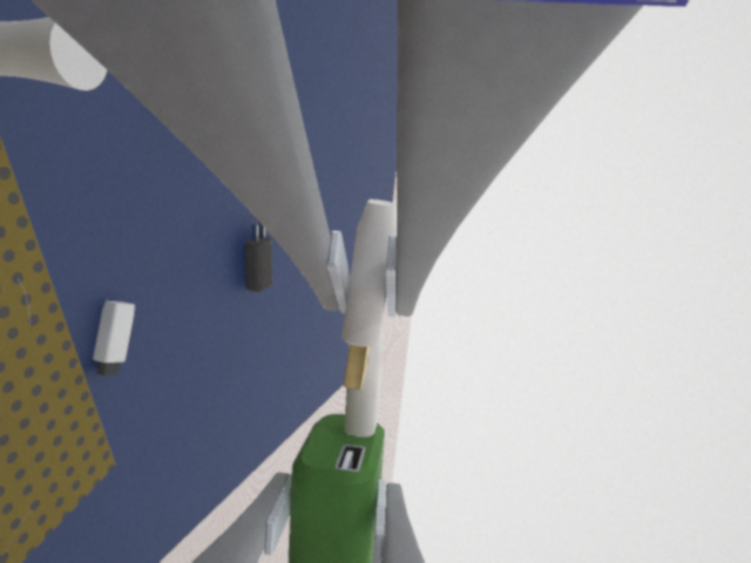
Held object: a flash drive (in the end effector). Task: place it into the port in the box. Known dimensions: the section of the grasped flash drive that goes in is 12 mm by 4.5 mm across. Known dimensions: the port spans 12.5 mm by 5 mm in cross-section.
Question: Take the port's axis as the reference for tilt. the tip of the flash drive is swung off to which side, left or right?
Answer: left
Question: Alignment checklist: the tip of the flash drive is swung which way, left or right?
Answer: left
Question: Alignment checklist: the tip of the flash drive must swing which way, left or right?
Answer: right
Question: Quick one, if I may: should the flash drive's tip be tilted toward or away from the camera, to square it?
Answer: Toward
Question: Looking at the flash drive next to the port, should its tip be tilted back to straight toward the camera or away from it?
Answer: Its tip should be tilted back toward the camera.
